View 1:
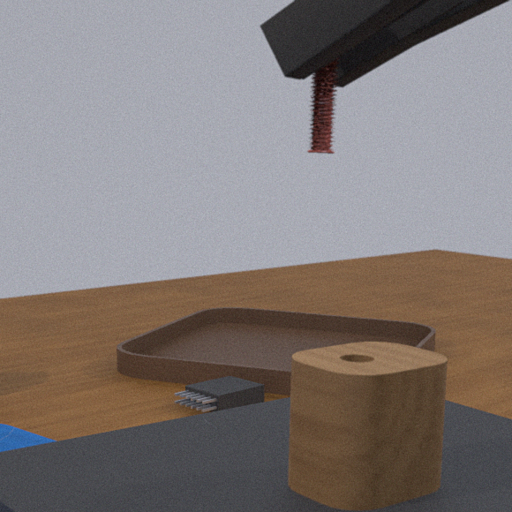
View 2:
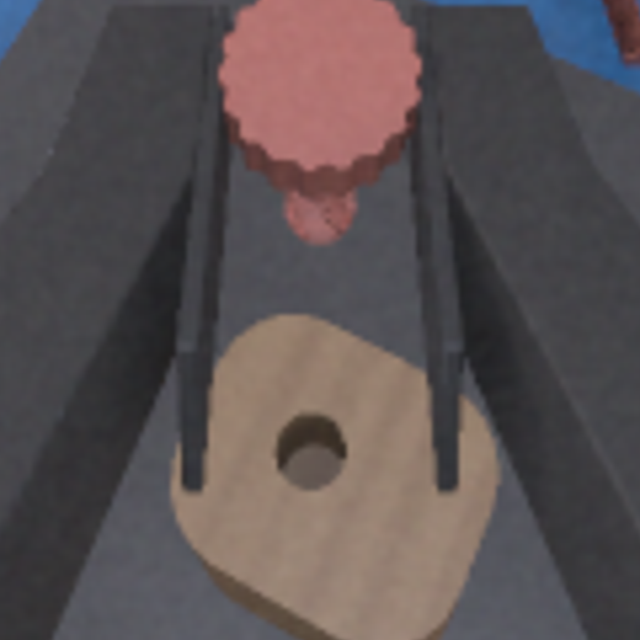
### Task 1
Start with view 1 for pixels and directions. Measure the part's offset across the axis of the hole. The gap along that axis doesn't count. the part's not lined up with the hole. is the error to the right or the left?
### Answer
to the left

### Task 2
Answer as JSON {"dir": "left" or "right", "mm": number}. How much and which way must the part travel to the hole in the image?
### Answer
{"dir": "right", "mm": 9.4}

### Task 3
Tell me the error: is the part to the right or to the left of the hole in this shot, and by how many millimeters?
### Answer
To the left, 9.4 millimeters

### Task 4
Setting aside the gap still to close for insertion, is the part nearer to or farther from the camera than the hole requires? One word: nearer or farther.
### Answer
farther

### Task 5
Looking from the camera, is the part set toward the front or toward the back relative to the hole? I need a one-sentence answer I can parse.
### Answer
It is set toward the back.
